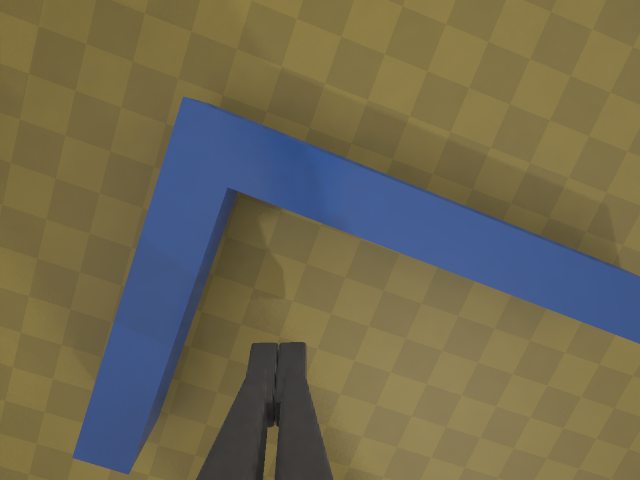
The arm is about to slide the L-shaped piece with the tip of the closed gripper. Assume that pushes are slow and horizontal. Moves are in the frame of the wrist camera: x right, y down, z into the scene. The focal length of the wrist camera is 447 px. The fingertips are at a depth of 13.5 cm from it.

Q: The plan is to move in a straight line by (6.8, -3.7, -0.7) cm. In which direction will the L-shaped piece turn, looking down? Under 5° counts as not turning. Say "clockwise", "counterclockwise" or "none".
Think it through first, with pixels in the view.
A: The push goes from (279, 354) to (515, 232).
In the view, it goes mostly right.
The center of mass is at (319, 258). Projected to the push's height, it's at (320, 265).
The push's line passes below the center of mass.
Pushing right, below the center of mass, turns it counterclockwise.
Answer: counterclockwise

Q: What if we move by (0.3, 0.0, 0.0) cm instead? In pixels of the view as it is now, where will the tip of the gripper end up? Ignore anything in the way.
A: (288, 355)

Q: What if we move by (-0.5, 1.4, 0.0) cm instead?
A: (263, 399)
